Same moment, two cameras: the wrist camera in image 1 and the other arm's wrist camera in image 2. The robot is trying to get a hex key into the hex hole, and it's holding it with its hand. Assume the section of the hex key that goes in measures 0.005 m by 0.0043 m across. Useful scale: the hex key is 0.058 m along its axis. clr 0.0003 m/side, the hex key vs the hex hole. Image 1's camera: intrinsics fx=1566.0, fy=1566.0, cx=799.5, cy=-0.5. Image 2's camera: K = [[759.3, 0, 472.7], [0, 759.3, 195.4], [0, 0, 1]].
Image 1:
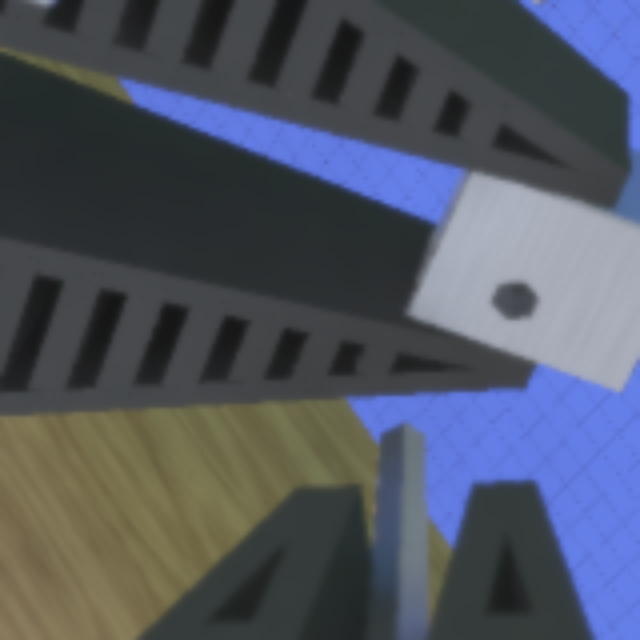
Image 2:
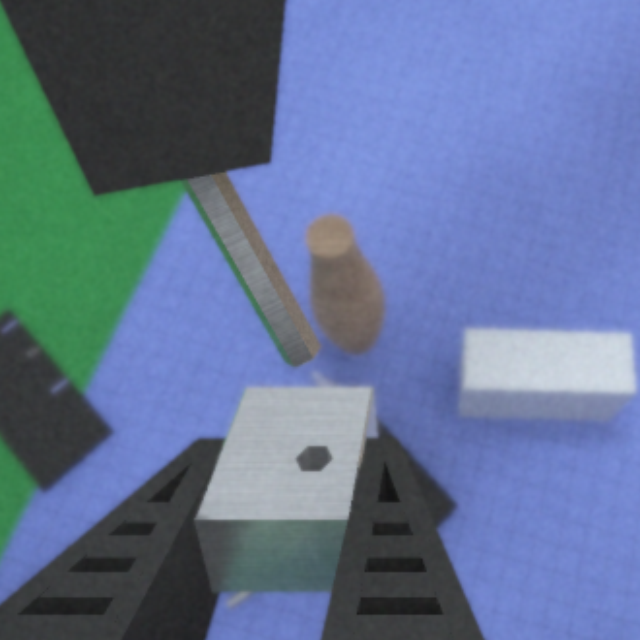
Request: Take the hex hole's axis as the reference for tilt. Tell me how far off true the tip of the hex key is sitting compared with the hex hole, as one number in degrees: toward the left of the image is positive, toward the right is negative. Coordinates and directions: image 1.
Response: 6°
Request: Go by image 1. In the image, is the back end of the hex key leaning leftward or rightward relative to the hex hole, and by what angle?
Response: Rightward, 6°
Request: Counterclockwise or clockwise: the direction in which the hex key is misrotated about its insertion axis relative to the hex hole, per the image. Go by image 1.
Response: counterclockwise
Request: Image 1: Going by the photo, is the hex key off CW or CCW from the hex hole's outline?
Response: It's off 16° CCW.
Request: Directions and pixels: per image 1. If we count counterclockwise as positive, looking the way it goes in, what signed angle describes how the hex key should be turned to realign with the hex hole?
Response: -16°
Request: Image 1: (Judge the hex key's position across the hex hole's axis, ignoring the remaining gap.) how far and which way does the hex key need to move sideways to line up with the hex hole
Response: 7.2 mm right
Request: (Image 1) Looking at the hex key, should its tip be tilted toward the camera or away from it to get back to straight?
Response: toward
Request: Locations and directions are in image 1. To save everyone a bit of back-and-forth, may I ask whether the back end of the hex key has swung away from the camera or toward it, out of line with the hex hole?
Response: Toward
